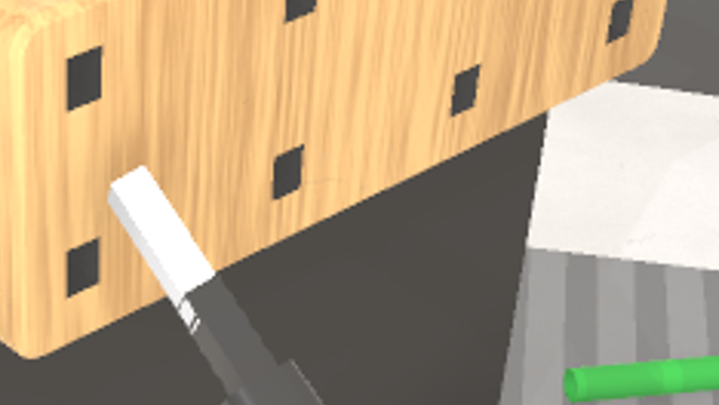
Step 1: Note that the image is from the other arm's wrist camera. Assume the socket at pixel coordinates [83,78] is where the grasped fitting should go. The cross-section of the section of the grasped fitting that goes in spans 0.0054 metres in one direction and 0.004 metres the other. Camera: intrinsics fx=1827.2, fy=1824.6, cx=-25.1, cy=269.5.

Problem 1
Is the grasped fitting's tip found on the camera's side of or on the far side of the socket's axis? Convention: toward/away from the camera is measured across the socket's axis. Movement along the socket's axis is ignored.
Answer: far side
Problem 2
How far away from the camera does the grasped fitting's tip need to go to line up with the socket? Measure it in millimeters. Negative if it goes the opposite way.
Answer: -11.5
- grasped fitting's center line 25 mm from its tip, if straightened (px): (299, 288)
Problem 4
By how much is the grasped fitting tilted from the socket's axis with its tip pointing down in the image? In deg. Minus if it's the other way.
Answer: -26
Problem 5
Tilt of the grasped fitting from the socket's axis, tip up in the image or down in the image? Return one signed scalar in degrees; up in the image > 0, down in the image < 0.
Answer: 26
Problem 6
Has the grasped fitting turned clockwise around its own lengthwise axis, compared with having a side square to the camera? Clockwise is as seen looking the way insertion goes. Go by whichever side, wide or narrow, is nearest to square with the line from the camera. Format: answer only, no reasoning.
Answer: yes
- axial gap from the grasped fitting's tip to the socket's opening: 1.8 mm
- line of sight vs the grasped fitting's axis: 77°
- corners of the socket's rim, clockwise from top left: (65, 58), (102, 44), (101, 98), (65, 112)
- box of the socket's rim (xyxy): [65, 44, 102, 112]
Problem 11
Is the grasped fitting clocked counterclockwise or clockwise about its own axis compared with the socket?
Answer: counterclockwise
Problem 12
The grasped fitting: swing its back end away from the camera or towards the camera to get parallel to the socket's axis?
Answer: towards
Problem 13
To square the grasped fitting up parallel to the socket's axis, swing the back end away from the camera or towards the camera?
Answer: towards
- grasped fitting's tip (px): (125, 182)
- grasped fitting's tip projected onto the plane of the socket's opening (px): (113, 175)
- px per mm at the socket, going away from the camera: 6.8
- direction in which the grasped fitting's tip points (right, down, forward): [-0.51, -0.83, 0.23]
